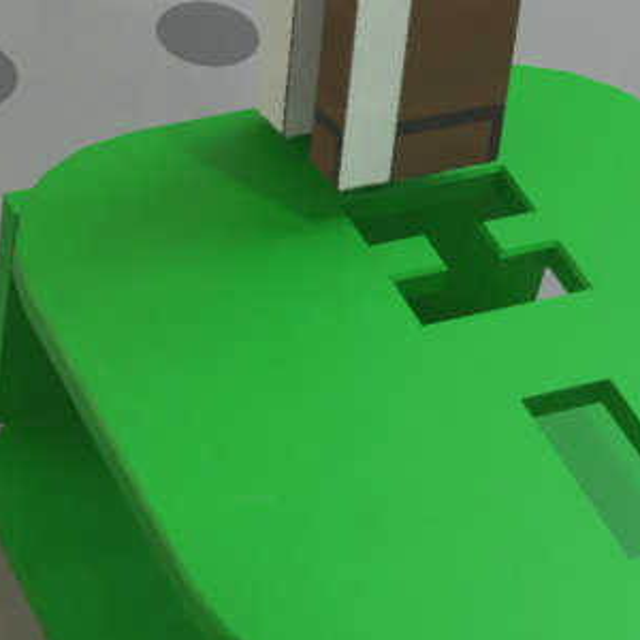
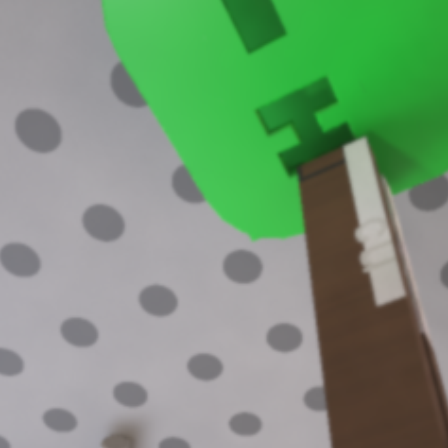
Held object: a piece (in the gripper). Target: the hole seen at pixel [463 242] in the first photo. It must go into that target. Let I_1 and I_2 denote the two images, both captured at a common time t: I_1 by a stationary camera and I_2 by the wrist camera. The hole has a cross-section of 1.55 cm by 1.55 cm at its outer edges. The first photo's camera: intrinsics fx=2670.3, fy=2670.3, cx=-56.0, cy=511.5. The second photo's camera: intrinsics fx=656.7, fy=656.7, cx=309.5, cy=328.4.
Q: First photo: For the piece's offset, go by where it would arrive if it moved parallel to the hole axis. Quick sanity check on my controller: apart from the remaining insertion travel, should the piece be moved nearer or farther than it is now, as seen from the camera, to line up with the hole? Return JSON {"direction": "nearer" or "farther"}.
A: {"direction": "nearer"}
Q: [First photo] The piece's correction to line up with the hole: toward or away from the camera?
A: Toward
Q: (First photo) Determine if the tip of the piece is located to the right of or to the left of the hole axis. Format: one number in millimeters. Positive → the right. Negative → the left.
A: -9.5
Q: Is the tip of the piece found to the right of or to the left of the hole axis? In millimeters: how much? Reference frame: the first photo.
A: left, 9.5 mm
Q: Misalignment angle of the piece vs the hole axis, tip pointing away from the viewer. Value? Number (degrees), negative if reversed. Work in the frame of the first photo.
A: -12
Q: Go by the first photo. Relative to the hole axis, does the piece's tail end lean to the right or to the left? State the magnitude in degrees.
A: left, 6°
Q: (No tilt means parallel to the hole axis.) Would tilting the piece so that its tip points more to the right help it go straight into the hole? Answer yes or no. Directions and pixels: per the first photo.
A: no
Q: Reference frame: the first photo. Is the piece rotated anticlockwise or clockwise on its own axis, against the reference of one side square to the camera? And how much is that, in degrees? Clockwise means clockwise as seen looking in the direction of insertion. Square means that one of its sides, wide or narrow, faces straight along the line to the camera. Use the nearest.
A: anticlockwise, 31°
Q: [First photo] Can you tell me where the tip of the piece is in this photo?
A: (375, 139)
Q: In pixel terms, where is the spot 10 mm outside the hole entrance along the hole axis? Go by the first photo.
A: (488, 153)
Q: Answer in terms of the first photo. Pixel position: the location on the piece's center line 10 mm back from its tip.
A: (387, 33)
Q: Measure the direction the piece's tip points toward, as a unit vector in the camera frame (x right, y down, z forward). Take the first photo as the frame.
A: [-0.01, 0.81, 0.58]
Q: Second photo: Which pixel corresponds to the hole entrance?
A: (308, 128)
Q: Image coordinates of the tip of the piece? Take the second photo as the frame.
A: (344, 178)
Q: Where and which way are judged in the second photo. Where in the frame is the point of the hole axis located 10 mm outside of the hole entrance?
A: (308, 147)
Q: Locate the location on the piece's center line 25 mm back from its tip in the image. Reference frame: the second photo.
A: (360, 259)
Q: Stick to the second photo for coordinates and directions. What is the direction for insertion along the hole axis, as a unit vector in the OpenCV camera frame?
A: [-0.02, -0.59, 0.80]
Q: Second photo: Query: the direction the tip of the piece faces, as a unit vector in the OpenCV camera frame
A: [-0.09, -0.75, 0.65]
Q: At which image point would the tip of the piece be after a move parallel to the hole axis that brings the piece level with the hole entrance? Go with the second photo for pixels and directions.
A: (344, 174)
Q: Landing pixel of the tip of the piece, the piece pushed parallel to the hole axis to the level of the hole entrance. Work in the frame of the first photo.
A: (371, 156)
